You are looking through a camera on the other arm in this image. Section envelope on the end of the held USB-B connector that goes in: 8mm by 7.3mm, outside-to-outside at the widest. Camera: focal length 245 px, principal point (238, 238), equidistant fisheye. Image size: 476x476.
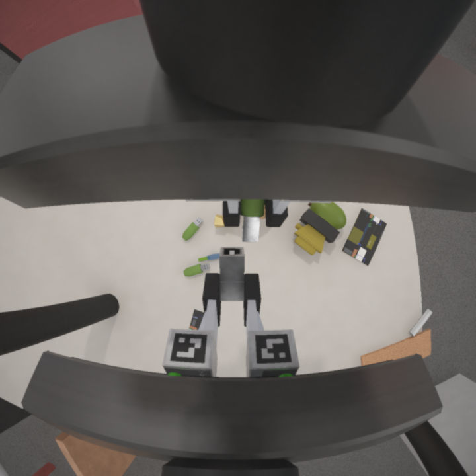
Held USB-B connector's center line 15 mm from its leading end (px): (251, 207)
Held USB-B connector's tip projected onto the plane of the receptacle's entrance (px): (249, 251)
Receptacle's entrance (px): (232, 251)

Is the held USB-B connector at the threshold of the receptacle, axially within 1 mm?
No

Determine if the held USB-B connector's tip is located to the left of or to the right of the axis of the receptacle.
Right

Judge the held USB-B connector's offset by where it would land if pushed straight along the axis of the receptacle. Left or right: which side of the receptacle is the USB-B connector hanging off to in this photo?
right
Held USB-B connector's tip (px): (249, 239)
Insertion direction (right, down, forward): [-0.01, 0.95, 0.31]

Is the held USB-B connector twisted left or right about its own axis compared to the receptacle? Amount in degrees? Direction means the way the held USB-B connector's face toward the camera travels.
Left, 1°
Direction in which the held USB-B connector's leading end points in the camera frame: [-0.05, 0.96, 0.27]
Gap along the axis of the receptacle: 6 mm
